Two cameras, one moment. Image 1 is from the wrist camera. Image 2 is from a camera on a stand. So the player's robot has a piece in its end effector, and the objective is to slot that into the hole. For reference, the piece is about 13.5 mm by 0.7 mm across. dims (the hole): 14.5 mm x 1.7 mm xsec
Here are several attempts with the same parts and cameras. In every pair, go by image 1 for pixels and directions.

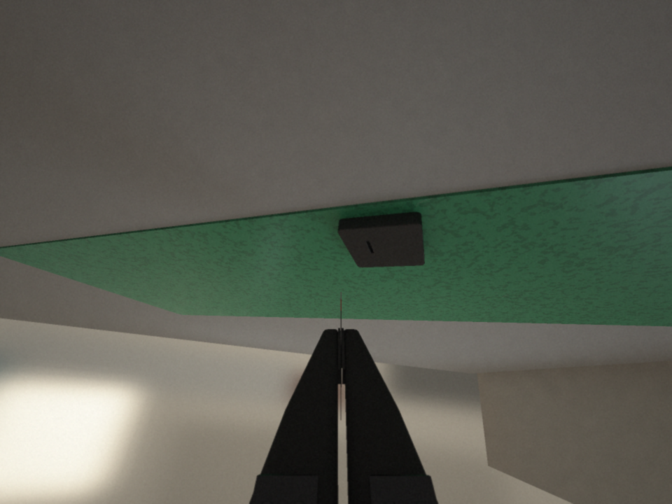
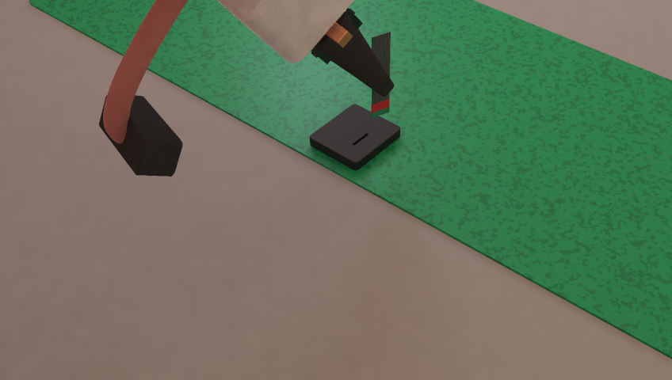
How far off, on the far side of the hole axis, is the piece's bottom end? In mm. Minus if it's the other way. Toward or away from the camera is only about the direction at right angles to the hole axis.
6
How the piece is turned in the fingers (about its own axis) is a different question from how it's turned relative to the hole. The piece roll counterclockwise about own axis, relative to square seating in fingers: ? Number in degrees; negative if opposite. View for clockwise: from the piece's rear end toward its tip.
0
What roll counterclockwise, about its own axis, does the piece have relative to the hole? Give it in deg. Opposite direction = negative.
-17
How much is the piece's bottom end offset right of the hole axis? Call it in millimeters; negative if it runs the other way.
-14
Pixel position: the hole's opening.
(370, 247)
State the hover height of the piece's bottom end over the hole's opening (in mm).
27 mm

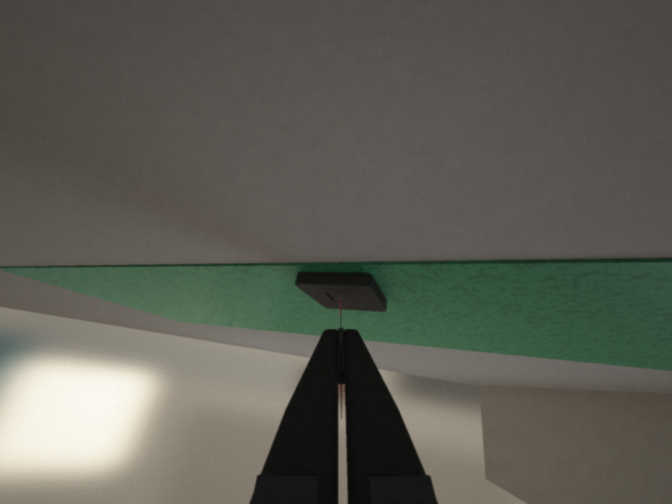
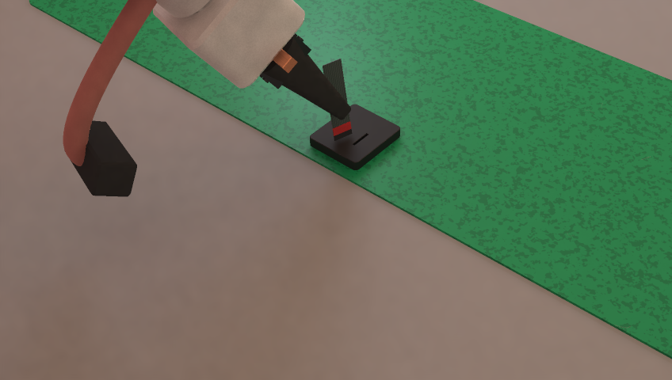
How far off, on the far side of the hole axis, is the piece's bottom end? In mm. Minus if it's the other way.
-10
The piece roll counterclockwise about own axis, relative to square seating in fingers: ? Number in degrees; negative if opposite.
0
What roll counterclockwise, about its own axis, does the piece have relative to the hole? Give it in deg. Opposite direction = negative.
-19
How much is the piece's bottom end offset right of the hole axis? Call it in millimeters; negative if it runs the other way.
6
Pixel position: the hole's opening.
(329, 296)
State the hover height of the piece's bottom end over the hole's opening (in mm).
1 mm
